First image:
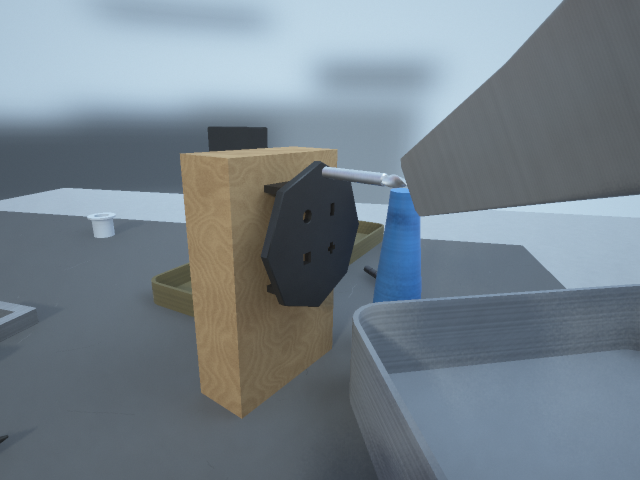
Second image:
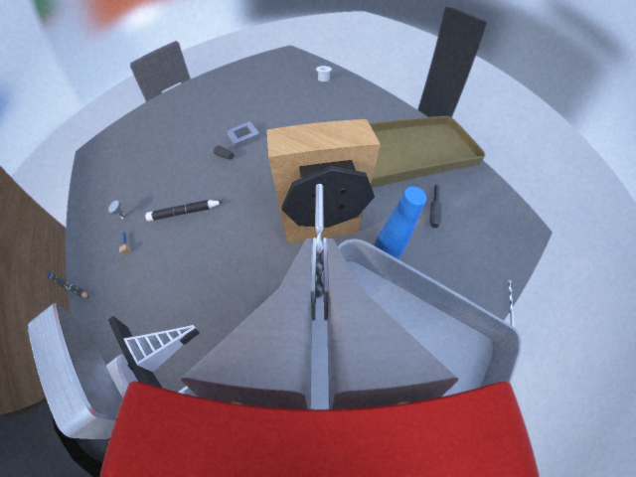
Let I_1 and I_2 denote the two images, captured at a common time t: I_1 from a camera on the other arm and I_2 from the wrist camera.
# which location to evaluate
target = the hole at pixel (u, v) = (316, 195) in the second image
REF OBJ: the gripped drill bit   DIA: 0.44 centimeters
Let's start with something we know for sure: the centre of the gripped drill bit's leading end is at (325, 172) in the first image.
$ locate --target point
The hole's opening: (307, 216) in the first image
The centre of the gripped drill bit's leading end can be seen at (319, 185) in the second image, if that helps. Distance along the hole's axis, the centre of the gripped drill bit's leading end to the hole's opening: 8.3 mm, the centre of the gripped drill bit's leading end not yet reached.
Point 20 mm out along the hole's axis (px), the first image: (348, 224)
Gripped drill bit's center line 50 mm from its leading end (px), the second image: (319, 267)
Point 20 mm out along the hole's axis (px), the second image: (322, 220)
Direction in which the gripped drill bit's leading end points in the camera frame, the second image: [0.00, -0.88, 0.48]
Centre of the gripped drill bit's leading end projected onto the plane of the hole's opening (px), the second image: (316, 175)
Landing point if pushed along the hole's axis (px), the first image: (308, 170)
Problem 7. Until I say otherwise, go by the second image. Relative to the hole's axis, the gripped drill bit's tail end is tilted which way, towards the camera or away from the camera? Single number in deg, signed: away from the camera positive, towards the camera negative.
-2.2
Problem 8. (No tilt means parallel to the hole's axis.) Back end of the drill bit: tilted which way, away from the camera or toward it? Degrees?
Toward the camera, 2.2°
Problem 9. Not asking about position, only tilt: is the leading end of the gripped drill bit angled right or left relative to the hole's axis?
Right
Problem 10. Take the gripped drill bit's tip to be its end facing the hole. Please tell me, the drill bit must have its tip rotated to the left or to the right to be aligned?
To the left.
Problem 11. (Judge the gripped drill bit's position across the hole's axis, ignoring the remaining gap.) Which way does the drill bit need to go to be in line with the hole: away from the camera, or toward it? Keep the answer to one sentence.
It needs to go away from the camera.
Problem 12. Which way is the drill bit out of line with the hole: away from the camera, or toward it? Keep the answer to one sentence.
It is out of line toward the camera.
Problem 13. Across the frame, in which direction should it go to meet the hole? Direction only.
left
